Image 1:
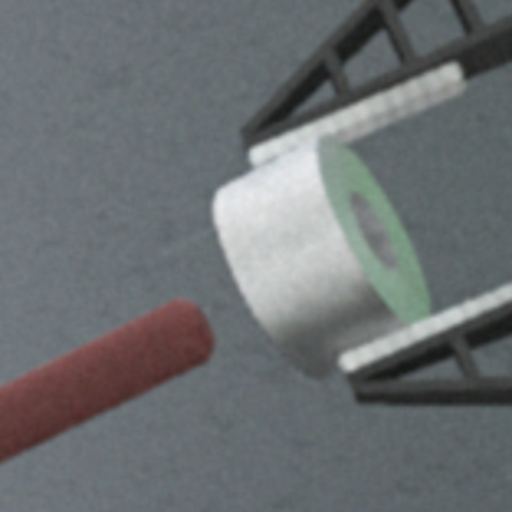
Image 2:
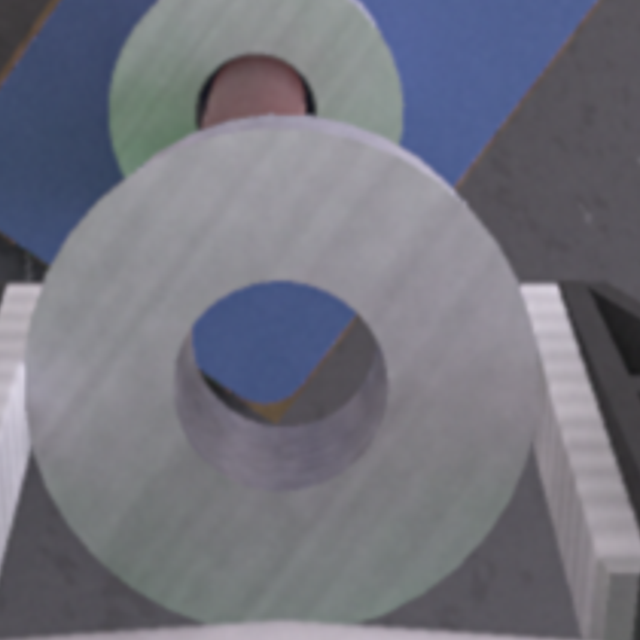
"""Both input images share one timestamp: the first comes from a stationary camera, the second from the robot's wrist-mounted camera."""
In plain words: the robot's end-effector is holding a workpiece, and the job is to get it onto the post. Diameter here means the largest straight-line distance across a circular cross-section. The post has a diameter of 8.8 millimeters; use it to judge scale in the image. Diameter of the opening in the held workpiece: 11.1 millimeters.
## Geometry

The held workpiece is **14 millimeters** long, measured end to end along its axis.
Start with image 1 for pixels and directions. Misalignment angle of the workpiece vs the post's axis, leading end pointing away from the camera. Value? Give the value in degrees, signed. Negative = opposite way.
6

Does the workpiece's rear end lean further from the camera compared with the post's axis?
no

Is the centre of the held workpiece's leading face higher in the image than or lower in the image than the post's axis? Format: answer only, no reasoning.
higher

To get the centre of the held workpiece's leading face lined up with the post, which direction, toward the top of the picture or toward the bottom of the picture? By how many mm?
down, 0.7 mm

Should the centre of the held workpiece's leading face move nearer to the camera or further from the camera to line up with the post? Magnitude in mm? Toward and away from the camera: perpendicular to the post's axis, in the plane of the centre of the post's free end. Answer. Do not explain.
nearer, 5.7 mm

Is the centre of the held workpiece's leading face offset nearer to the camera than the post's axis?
no
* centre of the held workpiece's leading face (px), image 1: (271,284)
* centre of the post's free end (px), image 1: (205,323)
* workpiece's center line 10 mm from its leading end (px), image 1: (343,247)
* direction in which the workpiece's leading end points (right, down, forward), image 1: [-0.75, 0.42, 0.51]
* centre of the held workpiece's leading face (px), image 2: (284,336)
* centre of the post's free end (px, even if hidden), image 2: (245,222)
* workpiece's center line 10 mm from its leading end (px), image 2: (281,370)
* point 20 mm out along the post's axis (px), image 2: (237,305)
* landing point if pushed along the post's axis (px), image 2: (284,300)
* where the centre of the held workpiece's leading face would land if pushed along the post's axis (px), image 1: (210,314)

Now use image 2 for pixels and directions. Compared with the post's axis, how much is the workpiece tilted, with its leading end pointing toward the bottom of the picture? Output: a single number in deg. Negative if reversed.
6

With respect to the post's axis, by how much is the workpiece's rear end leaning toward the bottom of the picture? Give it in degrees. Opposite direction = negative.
-6
